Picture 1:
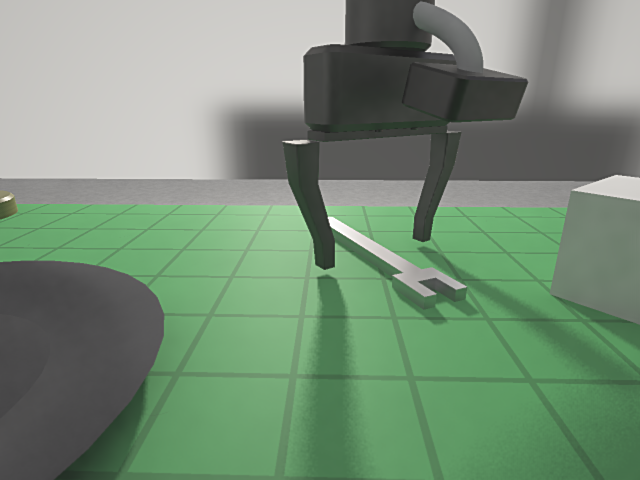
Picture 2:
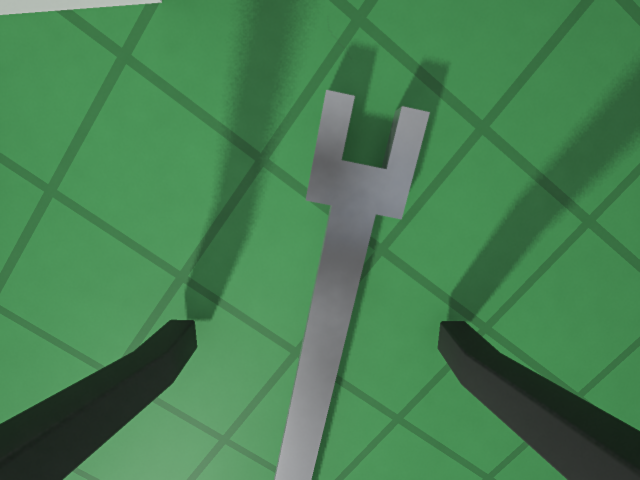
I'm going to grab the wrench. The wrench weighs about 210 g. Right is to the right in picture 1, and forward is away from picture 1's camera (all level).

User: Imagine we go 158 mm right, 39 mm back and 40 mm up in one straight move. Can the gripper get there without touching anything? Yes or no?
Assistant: No
